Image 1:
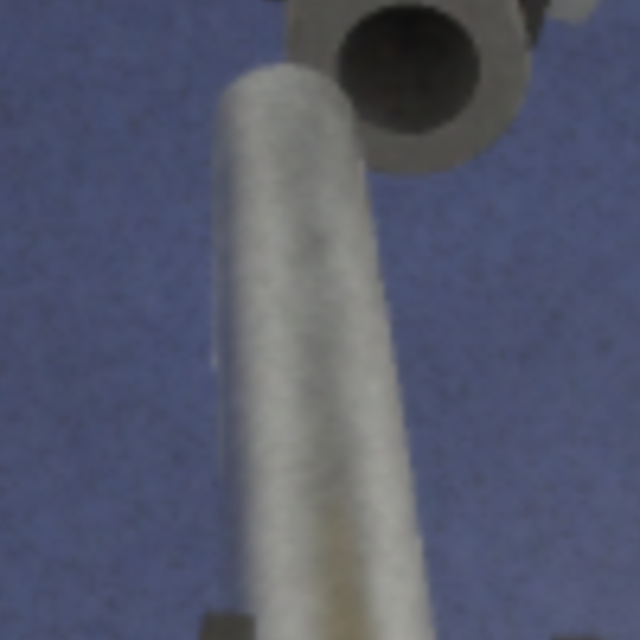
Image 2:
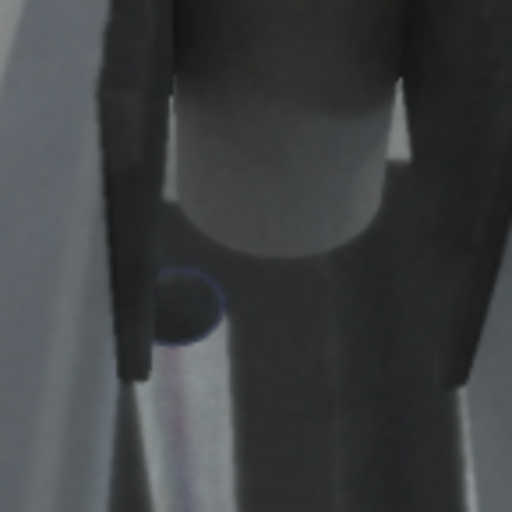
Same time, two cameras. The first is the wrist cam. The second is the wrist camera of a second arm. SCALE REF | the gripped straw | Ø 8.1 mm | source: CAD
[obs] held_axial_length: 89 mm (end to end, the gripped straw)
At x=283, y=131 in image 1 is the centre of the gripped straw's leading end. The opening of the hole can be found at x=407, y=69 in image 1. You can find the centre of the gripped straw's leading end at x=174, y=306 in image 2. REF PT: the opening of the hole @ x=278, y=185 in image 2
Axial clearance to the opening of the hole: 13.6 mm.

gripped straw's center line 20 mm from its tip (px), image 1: x=299, y=305
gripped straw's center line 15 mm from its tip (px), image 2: x=185, y=412
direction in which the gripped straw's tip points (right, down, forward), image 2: [-0.04, -0.79, -0.62]
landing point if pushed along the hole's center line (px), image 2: x=173, y=183
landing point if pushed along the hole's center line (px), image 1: x=285, y=45
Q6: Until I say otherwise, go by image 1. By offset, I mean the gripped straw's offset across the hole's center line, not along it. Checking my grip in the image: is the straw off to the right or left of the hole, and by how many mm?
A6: Left, 7.2 mm
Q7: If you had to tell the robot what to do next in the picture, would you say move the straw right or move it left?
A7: I'd say move it right.
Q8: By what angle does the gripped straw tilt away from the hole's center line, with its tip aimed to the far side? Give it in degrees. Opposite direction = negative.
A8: -2
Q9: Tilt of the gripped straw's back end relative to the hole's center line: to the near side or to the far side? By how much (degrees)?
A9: far side, 2°
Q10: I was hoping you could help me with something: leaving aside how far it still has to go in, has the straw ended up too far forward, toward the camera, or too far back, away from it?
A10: forward
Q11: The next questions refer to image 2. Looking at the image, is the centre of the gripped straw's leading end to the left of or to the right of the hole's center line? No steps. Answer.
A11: left
